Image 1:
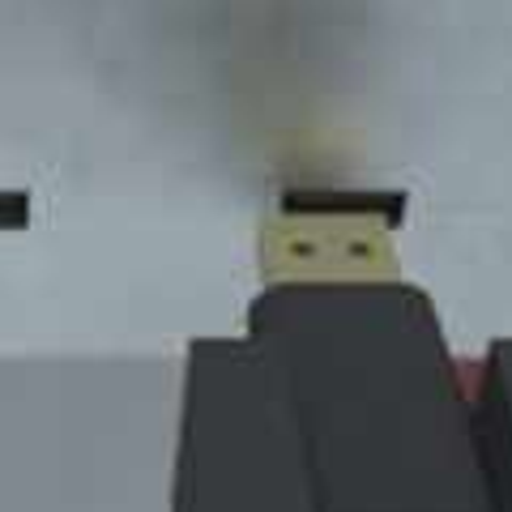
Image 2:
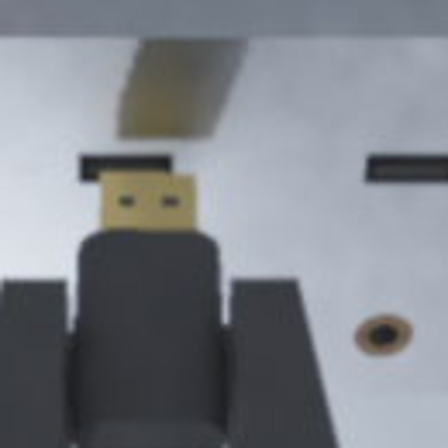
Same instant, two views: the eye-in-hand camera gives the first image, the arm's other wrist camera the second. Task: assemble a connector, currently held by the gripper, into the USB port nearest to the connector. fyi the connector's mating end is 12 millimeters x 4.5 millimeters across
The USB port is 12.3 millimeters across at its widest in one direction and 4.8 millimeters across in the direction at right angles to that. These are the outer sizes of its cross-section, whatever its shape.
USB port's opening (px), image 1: [343, 209]
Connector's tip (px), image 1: [318, 233]
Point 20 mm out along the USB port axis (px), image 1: [377, 344]
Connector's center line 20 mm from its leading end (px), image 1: [353, 366]
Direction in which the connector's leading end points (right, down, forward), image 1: [0.00, -0.66, 0.75]
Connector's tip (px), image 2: [148, 186]
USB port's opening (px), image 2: [125, 168]
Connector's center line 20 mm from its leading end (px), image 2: [148, 296]
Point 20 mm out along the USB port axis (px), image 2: [124, 270]
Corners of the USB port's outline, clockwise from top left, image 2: [76, 153], [173, 153], [173, 183], [77, 183]
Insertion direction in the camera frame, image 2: [0.00, -0.71, 0.71]
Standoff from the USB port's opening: 3.7 mm
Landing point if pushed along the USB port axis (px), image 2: [148, 168]
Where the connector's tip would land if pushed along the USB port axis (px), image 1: [313, 210]

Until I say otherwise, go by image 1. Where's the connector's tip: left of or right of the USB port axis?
Left

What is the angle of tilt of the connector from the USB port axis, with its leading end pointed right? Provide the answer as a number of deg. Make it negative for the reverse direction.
-0.9

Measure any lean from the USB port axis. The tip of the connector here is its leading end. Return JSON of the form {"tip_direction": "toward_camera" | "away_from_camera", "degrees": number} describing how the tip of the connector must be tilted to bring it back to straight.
{"tip_direction": "toward_camera", "degrees": 2.1}

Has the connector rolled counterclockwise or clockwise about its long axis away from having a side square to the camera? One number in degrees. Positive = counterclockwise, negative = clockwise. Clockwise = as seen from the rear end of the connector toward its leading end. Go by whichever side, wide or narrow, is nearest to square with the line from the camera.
-19.1

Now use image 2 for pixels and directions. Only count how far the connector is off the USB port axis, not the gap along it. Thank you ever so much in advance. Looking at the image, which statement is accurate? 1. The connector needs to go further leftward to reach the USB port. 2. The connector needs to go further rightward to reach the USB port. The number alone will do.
1

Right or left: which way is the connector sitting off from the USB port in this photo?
right

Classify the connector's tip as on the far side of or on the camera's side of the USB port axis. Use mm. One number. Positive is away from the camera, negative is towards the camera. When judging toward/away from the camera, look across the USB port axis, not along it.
0.0
